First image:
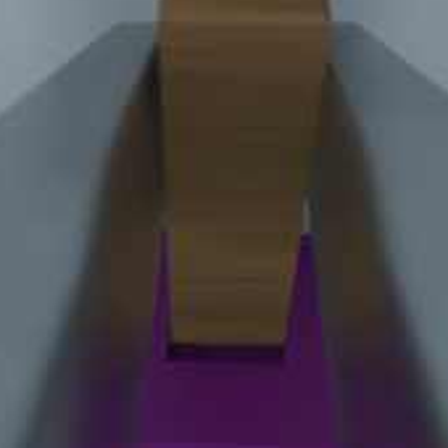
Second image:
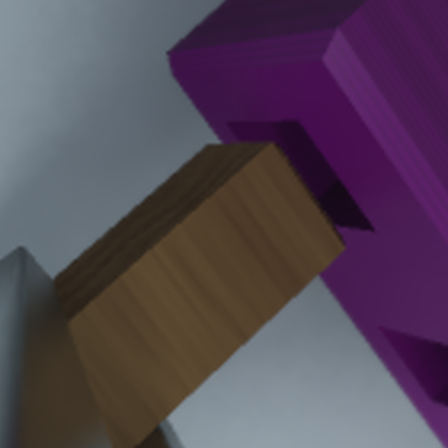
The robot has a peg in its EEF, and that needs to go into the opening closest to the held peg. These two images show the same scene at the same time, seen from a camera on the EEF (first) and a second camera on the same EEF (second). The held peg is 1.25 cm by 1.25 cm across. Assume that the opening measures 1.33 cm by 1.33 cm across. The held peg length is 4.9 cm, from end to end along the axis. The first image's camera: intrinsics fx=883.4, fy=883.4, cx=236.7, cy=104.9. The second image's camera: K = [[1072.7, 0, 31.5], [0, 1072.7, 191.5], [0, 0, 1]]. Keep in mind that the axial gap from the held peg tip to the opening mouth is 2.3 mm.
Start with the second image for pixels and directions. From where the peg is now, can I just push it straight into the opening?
Not yet. Turn the peg 2° clockwise, as seen from its back end. Then slide it straight in.
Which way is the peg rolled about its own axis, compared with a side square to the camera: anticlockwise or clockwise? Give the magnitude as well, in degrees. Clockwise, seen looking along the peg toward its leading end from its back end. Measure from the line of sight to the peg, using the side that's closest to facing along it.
Clockwise, 21°
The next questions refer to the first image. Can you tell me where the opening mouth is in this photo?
(227, 310)
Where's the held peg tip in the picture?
(228, 297)
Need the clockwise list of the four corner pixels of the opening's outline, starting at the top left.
(176, 260), (284, 264), (283, 364), (166, 360)
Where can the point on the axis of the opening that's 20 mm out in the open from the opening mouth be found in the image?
(226, 209)
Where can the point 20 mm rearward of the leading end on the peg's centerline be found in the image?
(233, 193)
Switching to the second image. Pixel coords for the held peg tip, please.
(278, 189)
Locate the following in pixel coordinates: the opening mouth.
(297, 174)
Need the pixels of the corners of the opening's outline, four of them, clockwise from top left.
(224, 121), (298, 120), (376, 232), (296, 220)
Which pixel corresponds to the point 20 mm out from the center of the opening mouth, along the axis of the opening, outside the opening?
(151, 315)
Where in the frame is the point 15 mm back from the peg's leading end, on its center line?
(166, 290)
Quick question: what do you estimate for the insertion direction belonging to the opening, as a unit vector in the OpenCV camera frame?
[0.73, -0.65, 0.21]
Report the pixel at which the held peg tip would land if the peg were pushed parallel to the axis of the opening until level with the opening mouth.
(295, 173)
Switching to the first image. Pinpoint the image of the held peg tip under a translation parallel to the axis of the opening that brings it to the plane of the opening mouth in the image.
(228, 307)
